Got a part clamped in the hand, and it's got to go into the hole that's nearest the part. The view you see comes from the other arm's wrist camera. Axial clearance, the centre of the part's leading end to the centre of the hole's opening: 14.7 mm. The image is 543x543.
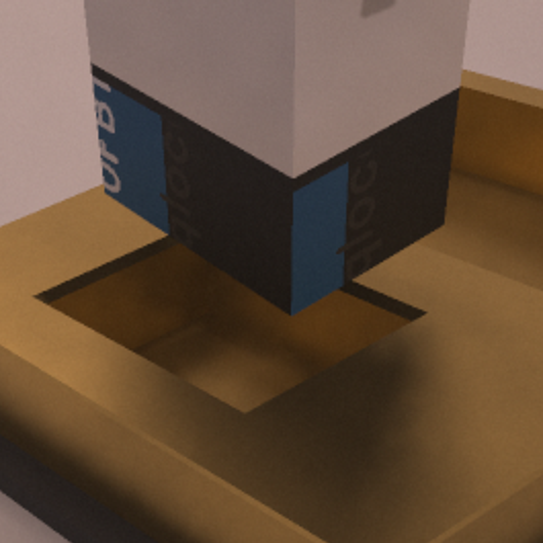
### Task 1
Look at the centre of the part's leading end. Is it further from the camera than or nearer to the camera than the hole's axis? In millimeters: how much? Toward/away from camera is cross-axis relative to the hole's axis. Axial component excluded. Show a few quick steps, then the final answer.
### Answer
Lower end at (268, 208), hole at (222, 304)
Gap along the axis ≈ 14.7 mm
Pushed straight in, it lands at (269, 274)
Its miss has a component of 27.8 px further from the camera
Scale that way ≈ 2.29 px/mm
Offset = 27.8 / 2.29 = 12.1 mm
Answer: further, 12.1 mm
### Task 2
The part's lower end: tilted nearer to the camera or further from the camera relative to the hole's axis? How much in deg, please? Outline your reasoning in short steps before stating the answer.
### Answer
If it were straight, the part would be seen about 65° from end-on
It's seen about 56° from end-on
Its top leans 65 - 56 = 9° nearer to the camera, so its lower end points further from the camera
Answer: further, 9 deg
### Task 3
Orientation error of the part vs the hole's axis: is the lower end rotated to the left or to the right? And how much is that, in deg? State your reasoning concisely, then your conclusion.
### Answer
Lower end at (268, 208)
30 mm back along its center line: (268, 71)
If it were straight, that would be at (265, 60)
The difference has a component of 1.7 px to the right
At about 5.35 px/mm, that's 1.7 / 5.35 = 0.3 mm
Its top leans asin(0.3 / 30) = 1° that way, so its lower end points to the left
Answer: left, 1 deg
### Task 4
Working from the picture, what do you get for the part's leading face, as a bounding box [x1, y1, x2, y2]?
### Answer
[104, 117, 444, 316]
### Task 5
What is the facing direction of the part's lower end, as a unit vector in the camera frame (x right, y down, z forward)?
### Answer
[0.09, 0.66, 0.75]
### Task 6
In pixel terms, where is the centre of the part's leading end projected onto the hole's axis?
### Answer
(219, 237)
